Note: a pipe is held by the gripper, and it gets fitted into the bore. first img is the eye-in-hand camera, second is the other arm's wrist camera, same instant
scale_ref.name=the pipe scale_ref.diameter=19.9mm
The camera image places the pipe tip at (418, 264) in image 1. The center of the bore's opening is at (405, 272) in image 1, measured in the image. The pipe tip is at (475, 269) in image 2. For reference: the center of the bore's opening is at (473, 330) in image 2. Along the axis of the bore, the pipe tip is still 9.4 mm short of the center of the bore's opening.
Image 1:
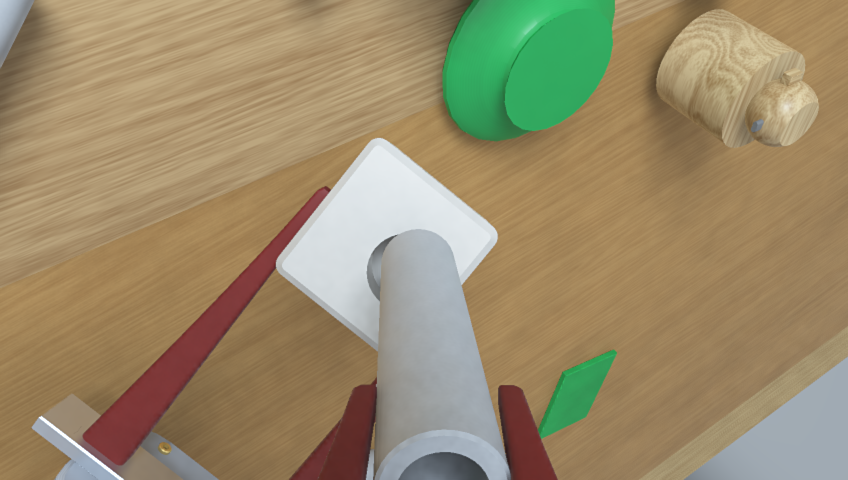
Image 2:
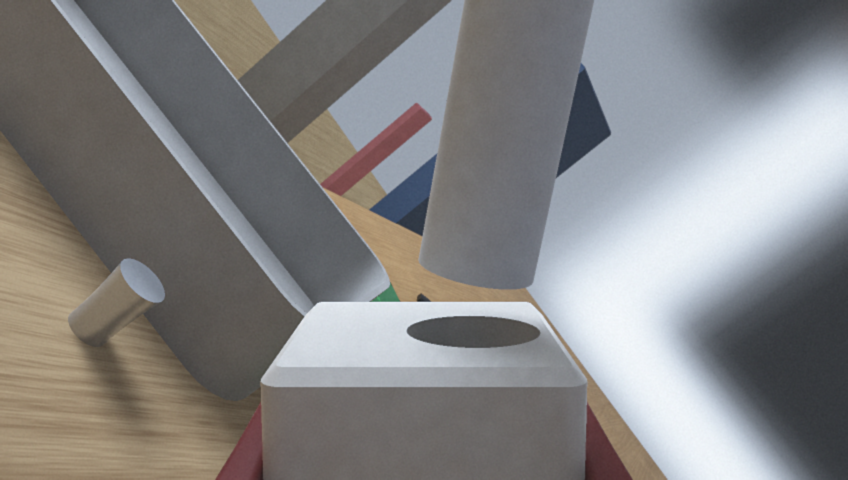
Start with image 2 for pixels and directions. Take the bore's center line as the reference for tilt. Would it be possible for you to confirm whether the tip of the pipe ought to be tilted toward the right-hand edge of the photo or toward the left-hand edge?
It ought to be tilted toward the right-hand edge.

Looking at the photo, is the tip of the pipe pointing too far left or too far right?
It's pointing too far left.

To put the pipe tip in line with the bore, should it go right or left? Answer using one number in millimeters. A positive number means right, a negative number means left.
-0.4

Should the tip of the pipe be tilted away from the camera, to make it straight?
No

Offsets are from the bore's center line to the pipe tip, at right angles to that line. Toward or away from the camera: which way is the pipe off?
Away from the camera

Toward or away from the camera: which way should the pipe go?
Toward the camera
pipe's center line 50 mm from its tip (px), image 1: (426, 340)
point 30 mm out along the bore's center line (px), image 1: (400, 289)
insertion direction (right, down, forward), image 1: [0.02, -0.09, 1.00]
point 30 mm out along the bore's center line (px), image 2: (474, 147)
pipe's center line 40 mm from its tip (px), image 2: (522, 30)
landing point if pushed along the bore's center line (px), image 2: (475, 323)
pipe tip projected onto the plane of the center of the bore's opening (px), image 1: (418, 260)

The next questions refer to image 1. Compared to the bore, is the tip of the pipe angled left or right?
Left.

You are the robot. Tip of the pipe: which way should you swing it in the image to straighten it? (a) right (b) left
a
